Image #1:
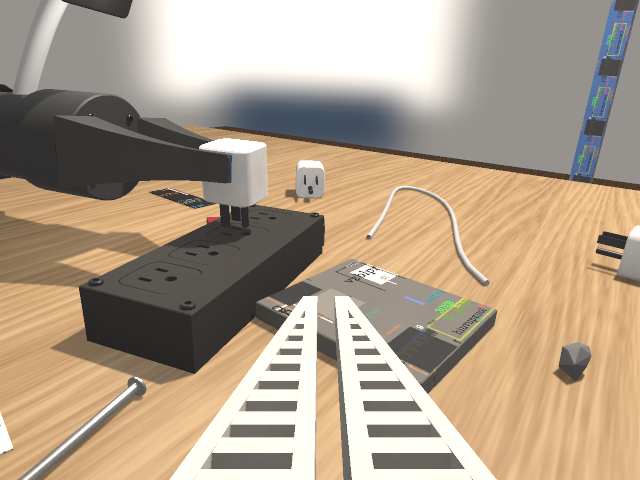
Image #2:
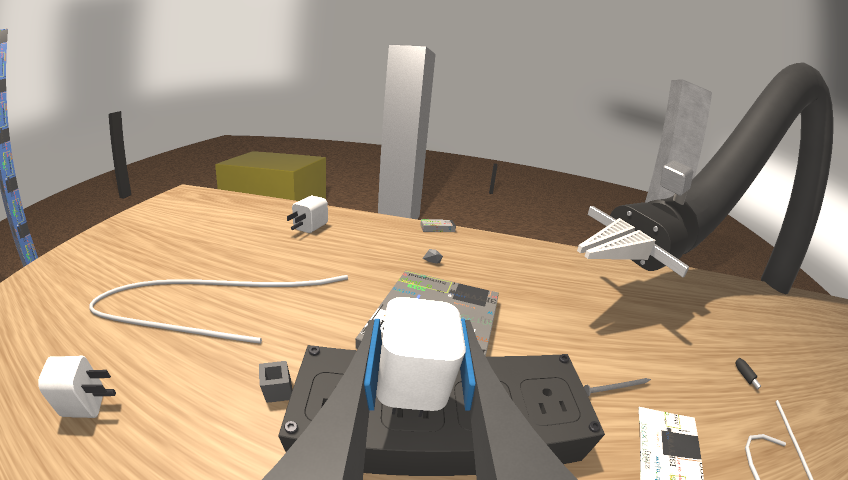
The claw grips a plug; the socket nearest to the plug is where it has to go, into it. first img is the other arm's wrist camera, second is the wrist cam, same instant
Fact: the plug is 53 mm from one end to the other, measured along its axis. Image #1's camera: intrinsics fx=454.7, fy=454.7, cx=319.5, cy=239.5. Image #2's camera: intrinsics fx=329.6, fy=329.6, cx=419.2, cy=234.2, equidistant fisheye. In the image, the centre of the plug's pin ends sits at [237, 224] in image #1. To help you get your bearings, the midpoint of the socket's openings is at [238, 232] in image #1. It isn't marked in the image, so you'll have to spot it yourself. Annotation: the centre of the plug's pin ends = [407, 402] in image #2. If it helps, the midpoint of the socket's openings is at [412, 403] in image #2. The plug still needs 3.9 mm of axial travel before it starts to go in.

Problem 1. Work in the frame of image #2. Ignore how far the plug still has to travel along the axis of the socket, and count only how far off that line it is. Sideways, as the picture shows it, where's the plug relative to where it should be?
Too far left

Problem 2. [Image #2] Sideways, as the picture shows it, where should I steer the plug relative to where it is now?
Further right
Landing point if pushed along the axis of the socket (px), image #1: [237, 230]
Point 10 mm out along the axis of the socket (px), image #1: [238, 217]
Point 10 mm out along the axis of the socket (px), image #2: [414, 392]

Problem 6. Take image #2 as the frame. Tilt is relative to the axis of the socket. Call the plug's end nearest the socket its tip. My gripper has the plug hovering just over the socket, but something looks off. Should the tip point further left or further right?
Further right.

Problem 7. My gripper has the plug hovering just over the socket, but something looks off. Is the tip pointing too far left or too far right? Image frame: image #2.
Too far left.
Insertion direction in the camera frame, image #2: [-0.09, 0.90, 0.42]
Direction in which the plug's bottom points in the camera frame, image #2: [-0.15, 0.90, 0.42]
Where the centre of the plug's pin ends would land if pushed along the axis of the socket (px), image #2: [406, 407]
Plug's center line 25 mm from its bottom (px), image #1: [235, 188]

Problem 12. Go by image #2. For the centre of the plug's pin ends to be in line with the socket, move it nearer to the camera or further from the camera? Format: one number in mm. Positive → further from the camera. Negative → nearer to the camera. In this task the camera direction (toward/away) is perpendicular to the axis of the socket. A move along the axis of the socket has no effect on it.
2.6
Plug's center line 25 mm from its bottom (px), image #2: [414, 371]

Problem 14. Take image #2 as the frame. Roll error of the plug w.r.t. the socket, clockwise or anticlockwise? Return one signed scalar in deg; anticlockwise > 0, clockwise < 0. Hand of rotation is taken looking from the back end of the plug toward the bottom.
-1

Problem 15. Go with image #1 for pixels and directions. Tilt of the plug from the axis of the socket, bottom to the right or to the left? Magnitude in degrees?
2° right
